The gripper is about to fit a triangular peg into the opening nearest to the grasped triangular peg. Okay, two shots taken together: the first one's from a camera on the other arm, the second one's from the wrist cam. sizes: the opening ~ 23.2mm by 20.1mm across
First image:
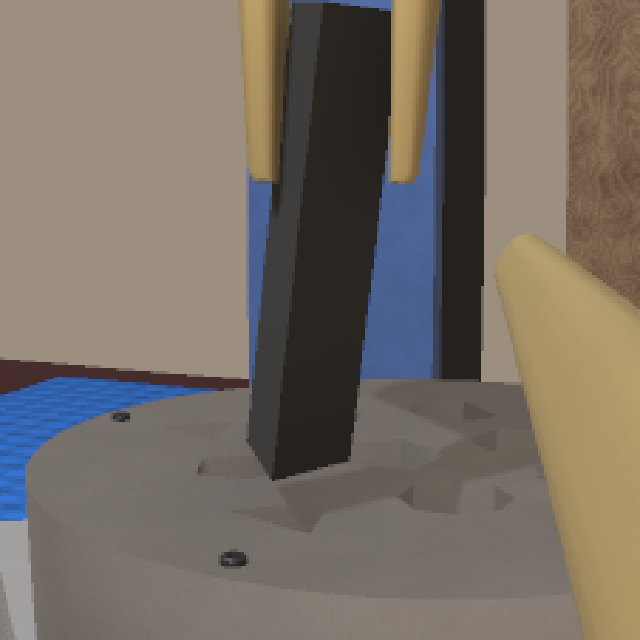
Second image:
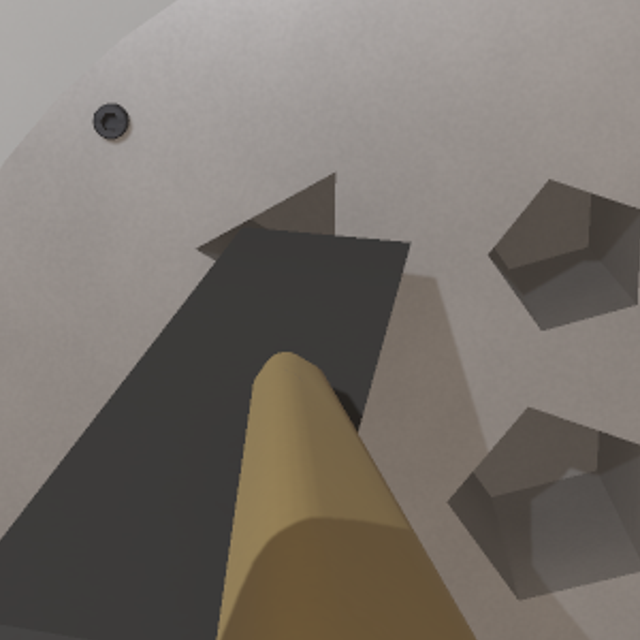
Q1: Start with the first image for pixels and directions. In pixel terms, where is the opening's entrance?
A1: [289, 514]
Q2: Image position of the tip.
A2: [289, 460]
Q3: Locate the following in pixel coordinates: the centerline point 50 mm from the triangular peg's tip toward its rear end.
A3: [315, 222]
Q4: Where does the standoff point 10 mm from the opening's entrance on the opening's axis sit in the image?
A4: [289, 467]
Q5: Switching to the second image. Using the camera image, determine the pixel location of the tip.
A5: [323, 280]
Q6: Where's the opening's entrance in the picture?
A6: [287, 250]
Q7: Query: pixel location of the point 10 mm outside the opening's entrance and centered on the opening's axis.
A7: [283, 267]
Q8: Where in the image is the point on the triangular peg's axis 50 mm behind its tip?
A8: [247, 441]
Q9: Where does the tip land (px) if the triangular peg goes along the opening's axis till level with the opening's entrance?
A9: [324, 263]
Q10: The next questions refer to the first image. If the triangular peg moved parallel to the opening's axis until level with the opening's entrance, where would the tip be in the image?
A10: [289, 506]
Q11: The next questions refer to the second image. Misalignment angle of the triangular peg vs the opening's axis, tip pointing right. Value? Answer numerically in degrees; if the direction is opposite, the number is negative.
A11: +7.0
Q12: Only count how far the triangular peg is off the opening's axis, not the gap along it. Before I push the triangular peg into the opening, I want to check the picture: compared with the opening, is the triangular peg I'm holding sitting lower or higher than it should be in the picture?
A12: lower
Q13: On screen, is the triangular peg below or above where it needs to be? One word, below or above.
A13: below
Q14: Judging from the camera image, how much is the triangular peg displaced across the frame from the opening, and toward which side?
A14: 5.3 mm toward the right
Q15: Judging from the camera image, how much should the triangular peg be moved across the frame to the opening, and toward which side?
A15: 5.3 mm toward the left
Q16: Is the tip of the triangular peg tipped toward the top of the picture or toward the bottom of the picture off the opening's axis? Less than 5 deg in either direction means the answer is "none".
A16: none
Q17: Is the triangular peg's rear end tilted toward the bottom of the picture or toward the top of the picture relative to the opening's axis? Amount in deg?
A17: down, 3.9 deg
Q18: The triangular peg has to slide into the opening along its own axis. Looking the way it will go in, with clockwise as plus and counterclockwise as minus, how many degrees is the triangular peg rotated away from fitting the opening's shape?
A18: +32.6°
